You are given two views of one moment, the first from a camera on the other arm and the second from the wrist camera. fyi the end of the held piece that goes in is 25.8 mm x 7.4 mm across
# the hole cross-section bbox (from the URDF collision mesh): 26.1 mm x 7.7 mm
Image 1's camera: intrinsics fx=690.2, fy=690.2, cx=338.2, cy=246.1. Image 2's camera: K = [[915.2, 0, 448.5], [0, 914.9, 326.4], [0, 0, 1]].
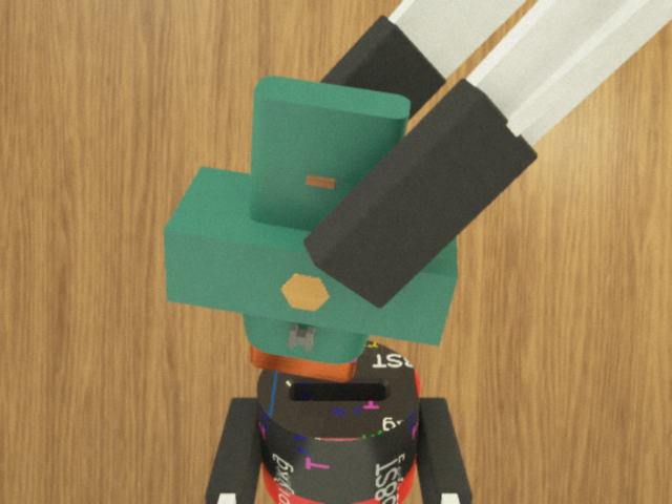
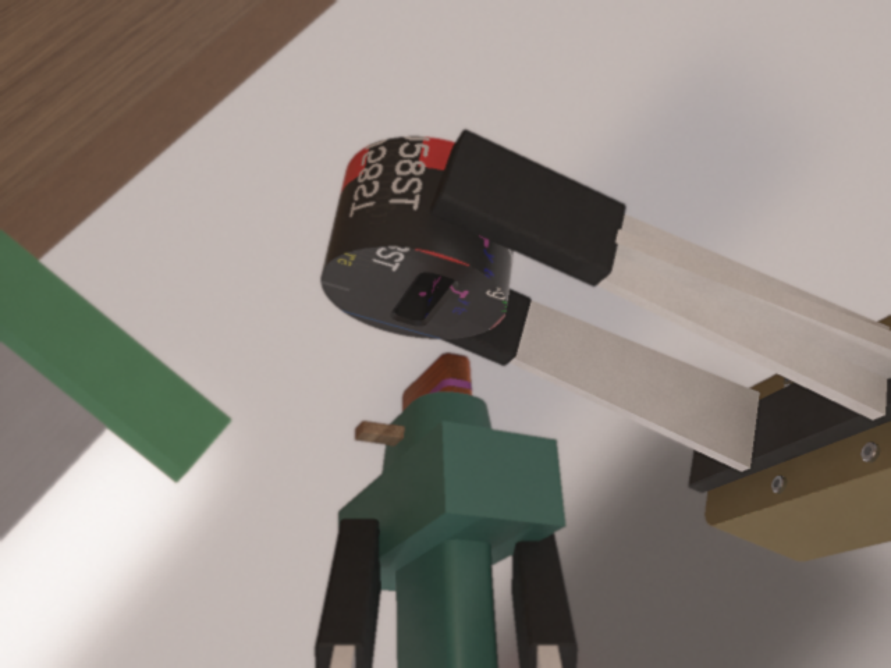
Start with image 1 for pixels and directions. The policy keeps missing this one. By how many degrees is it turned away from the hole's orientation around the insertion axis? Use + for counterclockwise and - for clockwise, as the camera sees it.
-7°
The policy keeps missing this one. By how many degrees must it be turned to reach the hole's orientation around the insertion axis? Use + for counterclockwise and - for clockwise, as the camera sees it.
7°
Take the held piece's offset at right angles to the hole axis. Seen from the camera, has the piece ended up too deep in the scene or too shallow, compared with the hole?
Too shallow
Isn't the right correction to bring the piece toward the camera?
No
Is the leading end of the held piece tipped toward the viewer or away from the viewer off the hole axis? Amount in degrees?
9° away
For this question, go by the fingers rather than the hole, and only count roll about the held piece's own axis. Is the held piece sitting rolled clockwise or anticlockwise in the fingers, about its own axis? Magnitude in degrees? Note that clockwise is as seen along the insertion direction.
26° clockwise
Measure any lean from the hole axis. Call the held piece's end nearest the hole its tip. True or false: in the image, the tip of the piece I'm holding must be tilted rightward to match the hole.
True
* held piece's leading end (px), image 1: (302, 365)
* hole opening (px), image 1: (337, 389)
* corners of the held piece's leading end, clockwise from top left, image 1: (256, 347), (352, 363), (349, 383), (250, 366)
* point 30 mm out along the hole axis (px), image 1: (337, 292)
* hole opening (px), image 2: (422, 300)
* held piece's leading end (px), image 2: (434, 376)
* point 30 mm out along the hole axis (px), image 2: (401, 420)
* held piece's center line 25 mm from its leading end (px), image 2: (438, 476)
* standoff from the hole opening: 13.9 mm
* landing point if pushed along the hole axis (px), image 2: (443, 324)
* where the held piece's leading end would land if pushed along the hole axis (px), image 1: (303, 409)
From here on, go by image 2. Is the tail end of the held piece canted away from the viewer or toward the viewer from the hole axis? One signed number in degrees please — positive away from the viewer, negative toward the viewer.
-4
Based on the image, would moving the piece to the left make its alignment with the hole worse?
No
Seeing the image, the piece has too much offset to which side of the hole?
The right
